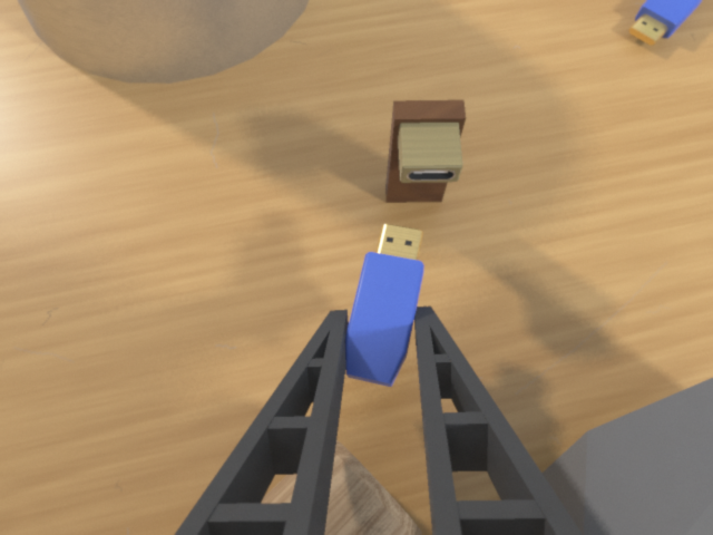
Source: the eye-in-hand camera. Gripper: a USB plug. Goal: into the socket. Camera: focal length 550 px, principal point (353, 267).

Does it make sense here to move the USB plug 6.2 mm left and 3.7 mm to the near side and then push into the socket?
Not yet. That move goes the wrong way. Swing the USB plug's rear end 14° right and 2° to the near side, pivoting on its leading end. Twist it 5° clockwise, as seen from its rear end. Move the USB plug 6.2 mm right and 3.7 mm to the near side. Then guide it straight in.
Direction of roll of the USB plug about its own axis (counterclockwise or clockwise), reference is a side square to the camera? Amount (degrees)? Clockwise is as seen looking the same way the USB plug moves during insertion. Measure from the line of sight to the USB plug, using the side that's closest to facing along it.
6° counterclockwise
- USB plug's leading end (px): (402, 228)
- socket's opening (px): (431, 175)
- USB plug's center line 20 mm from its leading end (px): (381, 325)
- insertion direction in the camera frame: [-0.01, -0.92, 0.39]
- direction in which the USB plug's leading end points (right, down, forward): [0.23, -0.92, 0.31]
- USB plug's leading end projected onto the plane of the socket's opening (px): (400, 187)
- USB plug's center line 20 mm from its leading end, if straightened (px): (407, 326)
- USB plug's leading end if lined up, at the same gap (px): (434, 217)
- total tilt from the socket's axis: 14°
